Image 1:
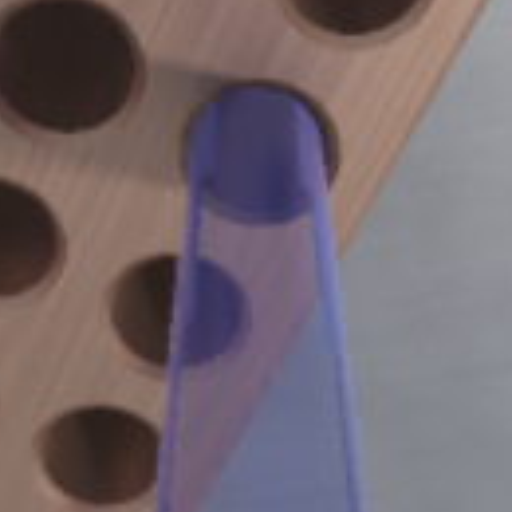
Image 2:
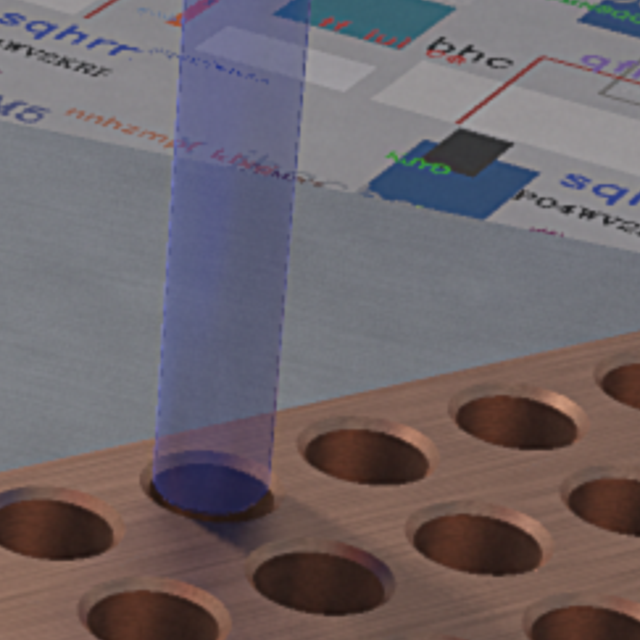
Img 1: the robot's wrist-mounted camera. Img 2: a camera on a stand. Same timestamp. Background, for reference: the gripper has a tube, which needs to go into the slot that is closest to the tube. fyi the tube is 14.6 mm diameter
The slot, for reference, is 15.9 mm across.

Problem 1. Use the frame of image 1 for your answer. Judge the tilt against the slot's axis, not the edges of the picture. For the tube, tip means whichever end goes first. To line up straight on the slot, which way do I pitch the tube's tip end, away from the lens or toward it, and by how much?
Toward the lens, 6°
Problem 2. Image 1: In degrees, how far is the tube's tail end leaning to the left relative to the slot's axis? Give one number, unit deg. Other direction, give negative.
0
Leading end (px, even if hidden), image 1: [255, 147]
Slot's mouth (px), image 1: [259, 155]
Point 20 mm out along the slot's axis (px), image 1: [260, 239]
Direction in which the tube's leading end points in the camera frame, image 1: [0.00, -0.45, 0.89]
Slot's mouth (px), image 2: [212, 485]
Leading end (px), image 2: [210, 485]
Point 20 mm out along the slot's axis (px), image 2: [230, 346]
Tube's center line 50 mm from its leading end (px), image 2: [236, 137]
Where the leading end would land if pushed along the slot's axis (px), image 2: [209, 490]
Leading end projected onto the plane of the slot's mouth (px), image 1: [255, 144]
